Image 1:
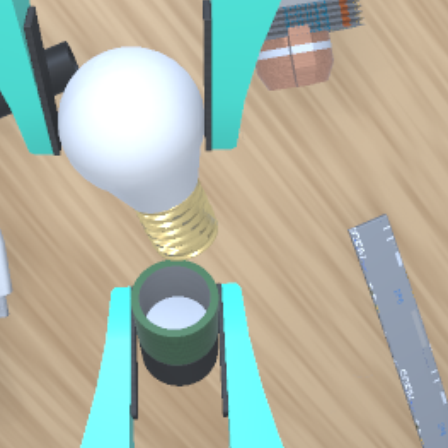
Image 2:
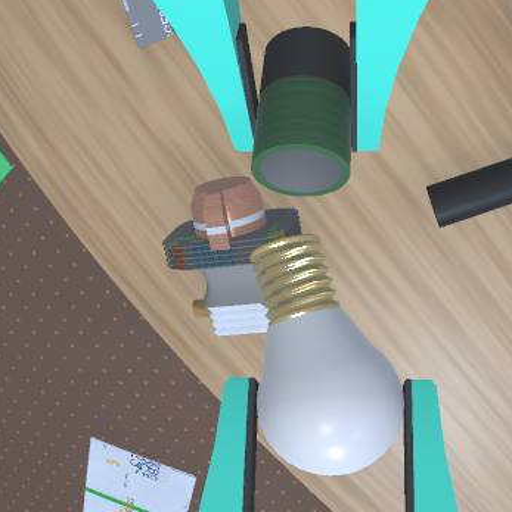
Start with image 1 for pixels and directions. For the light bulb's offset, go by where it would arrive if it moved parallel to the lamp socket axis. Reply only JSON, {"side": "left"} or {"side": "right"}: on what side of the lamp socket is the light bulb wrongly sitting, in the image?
{"side": "right"}
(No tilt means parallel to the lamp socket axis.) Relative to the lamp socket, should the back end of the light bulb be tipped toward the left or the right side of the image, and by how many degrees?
Toward the right side, 16 degrees
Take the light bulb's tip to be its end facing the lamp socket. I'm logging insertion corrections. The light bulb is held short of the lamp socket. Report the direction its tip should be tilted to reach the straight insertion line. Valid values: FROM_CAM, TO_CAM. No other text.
FROM_CAM
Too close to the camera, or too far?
Too far.
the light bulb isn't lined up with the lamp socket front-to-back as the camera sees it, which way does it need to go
forward, toward the camera
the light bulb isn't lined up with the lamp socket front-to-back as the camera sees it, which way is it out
back, away from the camera
